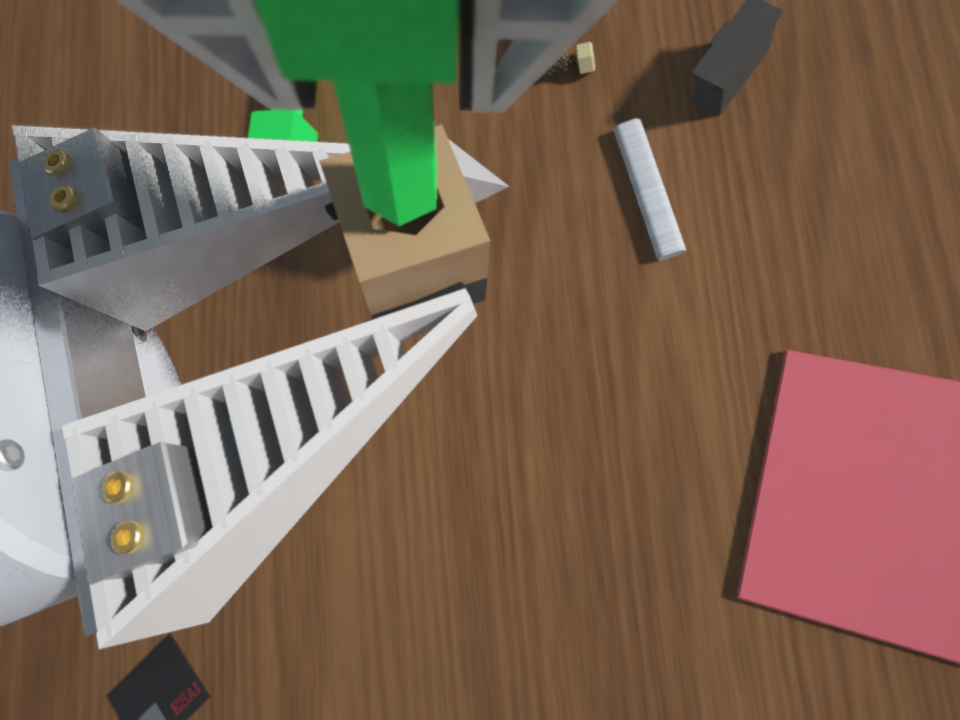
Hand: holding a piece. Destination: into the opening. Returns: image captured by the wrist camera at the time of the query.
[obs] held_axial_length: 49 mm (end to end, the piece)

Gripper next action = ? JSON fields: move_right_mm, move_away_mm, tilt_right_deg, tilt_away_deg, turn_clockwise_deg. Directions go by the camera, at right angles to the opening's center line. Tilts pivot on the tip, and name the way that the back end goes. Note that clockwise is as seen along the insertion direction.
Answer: {"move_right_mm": 0.0, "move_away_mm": 0.0, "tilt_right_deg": 0, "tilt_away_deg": 1, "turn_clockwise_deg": -21}
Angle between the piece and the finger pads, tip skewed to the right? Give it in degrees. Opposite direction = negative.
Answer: 0
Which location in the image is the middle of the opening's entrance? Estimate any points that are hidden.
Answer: x=402, y=199
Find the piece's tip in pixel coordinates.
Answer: x=401, y=189
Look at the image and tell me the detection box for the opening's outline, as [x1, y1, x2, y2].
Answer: [362, 166, 443, 234]
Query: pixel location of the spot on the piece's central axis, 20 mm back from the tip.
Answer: x=388, y=104
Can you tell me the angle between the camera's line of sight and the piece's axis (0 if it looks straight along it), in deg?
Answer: 32
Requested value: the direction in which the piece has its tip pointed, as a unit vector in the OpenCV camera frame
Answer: [-0.02, 0.32, 0.95]
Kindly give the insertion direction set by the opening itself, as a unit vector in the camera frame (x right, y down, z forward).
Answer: [-0.01, 0.32, 0.95]
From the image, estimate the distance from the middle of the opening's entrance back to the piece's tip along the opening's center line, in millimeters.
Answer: 3
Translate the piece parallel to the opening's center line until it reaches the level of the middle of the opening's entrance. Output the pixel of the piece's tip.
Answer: x=402, y=199
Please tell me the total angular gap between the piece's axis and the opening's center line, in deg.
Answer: 1
